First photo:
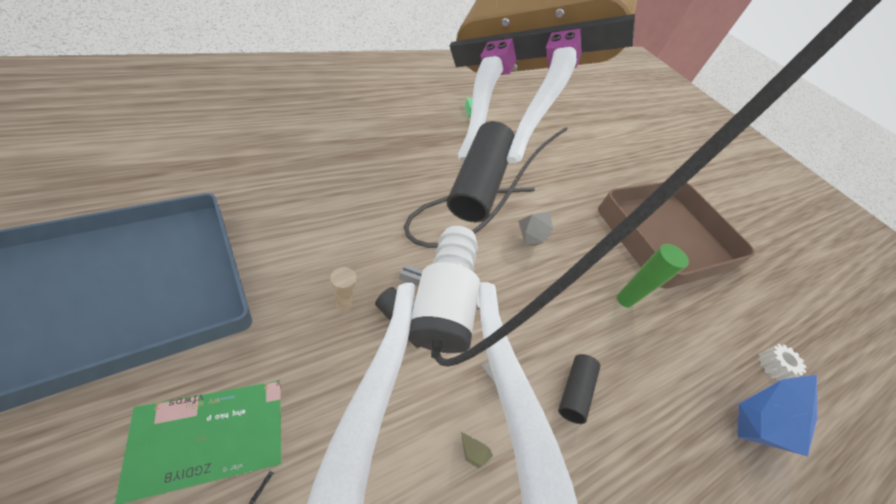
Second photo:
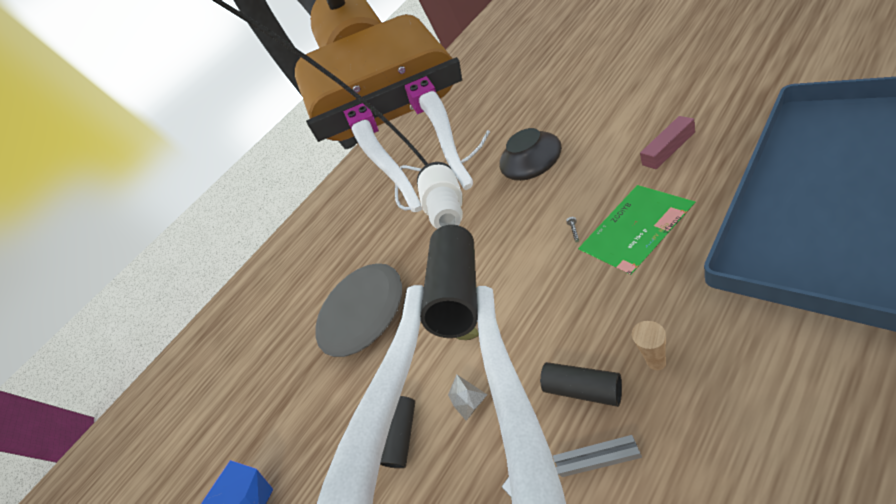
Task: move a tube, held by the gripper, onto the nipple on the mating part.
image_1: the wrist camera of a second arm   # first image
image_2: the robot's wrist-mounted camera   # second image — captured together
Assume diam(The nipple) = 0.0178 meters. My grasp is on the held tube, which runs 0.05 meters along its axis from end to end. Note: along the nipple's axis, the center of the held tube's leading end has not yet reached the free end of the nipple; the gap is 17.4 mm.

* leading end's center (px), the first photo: [467, 208]
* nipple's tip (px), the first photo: [459, 235]
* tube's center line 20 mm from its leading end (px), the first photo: [479, 178]
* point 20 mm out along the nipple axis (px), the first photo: [466, 201]
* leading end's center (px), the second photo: [451, 243]
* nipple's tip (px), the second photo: [447, 220]
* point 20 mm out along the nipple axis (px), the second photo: [453, 242]
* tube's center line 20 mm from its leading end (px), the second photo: [450, 269]
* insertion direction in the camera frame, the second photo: [-0.14, -0.58, 0.81]
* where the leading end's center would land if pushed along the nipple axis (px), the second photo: [447, 224]
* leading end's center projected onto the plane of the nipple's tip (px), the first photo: [461, 238]
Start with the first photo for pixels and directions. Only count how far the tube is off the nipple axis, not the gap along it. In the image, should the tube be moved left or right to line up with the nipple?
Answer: Left
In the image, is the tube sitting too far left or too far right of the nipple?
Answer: Right
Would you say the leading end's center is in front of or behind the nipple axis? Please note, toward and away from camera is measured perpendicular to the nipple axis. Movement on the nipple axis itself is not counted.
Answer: behind
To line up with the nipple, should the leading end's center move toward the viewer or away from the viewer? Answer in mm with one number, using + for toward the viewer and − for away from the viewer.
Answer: +1.9
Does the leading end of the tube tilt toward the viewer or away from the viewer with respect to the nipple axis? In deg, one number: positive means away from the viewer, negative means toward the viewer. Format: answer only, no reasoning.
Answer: +4
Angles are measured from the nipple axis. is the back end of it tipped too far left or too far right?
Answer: right
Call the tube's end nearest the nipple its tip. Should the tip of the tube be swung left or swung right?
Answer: It should be swung right.
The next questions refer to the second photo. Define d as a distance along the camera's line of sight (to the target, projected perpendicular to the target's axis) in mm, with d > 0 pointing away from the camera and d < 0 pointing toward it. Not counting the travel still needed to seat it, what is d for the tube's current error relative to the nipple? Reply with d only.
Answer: 2.1
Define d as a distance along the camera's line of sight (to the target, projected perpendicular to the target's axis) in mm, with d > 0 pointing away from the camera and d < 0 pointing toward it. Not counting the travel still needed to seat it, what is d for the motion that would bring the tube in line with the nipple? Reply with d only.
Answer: -2.1
